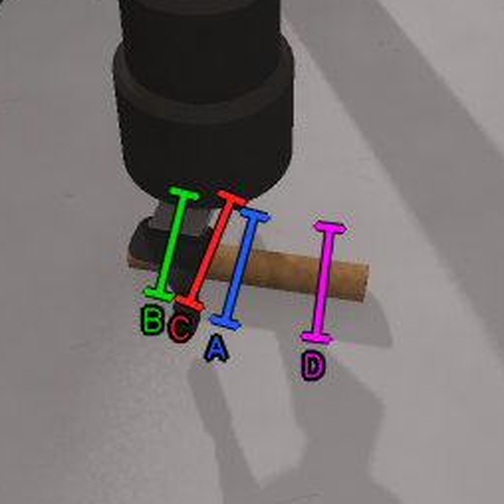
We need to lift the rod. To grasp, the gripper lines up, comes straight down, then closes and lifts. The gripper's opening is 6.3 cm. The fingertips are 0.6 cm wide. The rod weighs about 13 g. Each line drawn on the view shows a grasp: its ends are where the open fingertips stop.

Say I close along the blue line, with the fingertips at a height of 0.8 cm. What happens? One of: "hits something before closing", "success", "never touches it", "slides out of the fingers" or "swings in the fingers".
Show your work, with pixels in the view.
Open fingertips: (224, 322) and (254, 214)
Way in: clear.
The fingers overlap it by 0.8 cm from their tips.
Width at the pads: 1.5 cm
Once gripped, the pads press on it about 5° from head-on.
Weight: about 13 g
Center of mass: (248, 266), 0.3 cm horizontally from the middle of where it's gripped
The pads can hold that.
Answer: success
